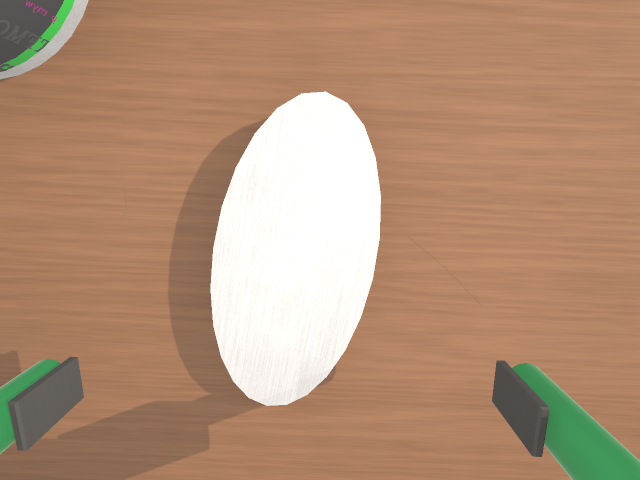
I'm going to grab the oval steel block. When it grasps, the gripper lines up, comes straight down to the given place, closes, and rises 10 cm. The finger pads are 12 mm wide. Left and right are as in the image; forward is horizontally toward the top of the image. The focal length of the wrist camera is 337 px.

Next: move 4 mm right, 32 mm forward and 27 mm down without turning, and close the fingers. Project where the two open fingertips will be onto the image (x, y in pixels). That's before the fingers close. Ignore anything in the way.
(138, 239) and (474, 241)

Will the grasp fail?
No

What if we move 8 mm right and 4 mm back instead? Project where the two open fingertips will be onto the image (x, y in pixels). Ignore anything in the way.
(115, 390) and (523, 394)

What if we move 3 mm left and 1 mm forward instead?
(72, 373) and (483, 377)
